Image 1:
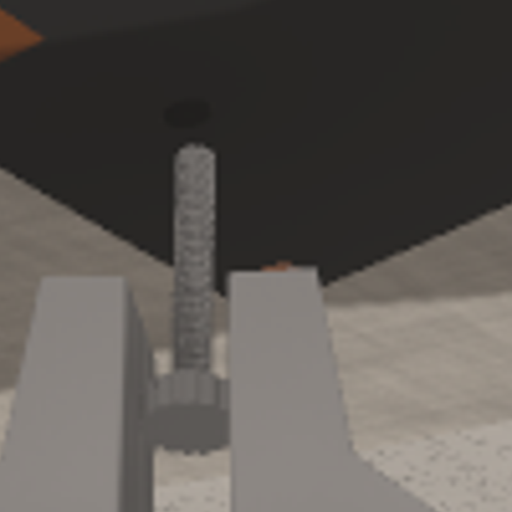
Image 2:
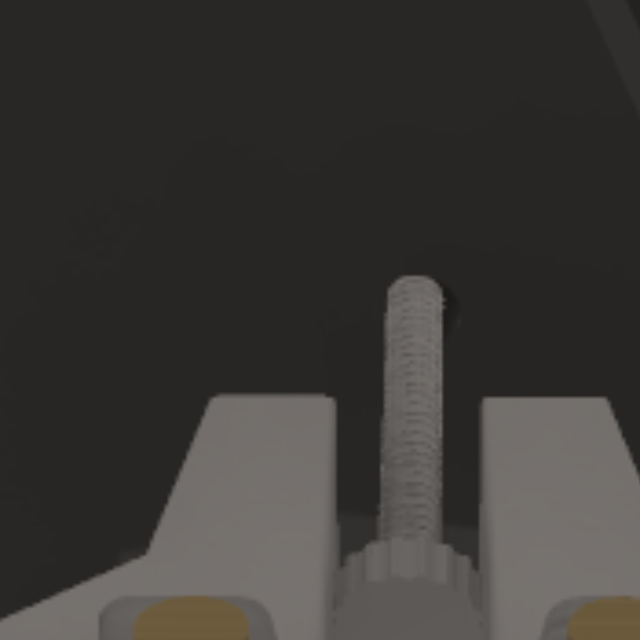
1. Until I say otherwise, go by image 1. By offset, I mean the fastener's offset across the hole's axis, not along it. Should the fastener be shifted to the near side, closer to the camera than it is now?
Yes
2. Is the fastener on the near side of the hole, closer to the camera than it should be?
No
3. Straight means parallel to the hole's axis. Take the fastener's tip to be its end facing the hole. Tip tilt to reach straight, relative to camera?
10.5° toward the camera.
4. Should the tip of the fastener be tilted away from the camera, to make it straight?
No
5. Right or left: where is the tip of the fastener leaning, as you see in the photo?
right
